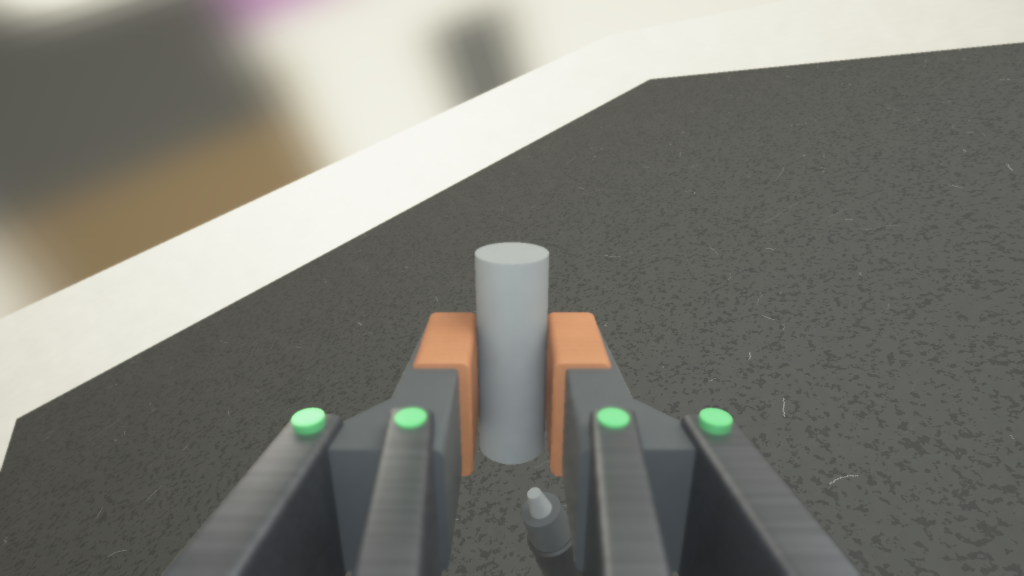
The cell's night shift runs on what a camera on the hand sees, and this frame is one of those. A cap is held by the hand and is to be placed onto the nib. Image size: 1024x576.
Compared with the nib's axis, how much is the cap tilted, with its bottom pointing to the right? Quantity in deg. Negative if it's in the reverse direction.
-19
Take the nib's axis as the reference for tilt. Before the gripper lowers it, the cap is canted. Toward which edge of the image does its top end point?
Right
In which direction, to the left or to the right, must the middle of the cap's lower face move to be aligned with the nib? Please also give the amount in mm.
right, 0.2 mm
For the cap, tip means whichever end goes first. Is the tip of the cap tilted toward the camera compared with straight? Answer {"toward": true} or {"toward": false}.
{"toward": true}
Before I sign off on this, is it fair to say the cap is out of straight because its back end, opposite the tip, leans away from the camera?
Yes
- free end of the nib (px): (533, 492)
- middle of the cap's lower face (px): (512, 444)
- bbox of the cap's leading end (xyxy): [479, 425, 544, 465]
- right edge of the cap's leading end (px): (542, 439)
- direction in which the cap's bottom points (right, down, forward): [0.00, 0.94, 0.35]
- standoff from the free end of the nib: 17.6 mm
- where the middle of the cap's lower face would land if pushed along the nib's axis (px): (533, 493)
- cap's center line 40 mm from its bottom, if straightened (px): (451, 306)
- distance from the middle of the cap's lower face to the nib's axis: 0.3 mm
